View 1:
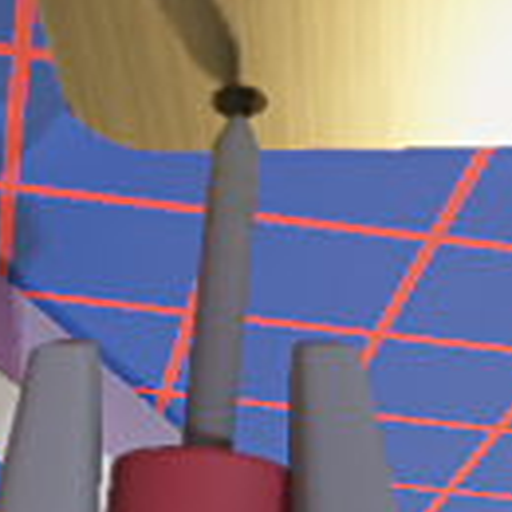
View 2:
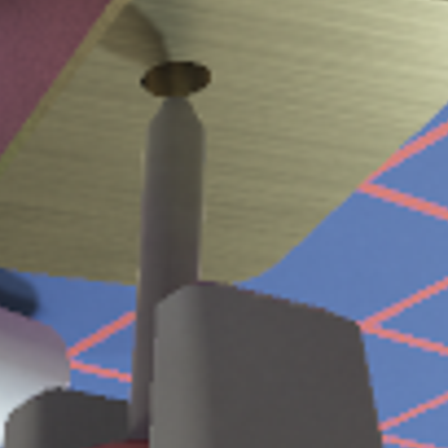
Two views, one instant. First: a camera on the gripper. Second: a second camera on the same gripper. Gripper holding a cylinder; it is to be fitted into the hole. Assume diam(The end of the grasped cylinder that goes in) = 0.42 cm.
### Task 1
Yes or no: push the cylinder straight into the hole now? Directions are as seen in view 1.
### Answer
No. Tilt the cylinder's tail end 2.9° right and 9.1° to the near side, pivoting on its tip. Then slide it straight in.
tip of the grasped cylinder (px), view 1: (238, 121)
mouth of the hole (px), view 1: (238, 101)
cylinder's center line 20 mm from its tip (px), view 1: (215, 353)
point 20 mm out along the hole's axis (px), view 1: (229, 316)
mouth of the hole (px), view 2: (176, 79)
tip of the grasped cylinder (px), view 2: (177, 104)
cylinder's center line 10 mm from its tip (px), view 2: (171, 227)
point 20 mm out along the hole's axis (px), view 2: (199, 348)
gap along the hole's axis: 1.9 mm
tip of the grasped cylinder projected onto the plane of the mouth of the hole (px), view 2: (175, 80)
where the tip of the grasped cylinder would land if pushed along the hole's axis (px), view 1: (239, 102)
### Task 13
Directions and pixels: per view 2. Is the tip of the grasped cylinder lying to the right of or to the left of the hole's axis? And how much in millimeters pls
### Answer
left, 0.1 mm
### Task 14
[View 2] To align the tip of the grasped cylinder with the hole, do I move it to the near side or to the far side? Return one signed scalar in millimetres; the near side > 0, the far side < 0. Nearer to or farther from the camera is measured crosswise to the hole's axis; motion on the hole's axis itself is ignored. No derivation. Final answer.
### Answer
0.0
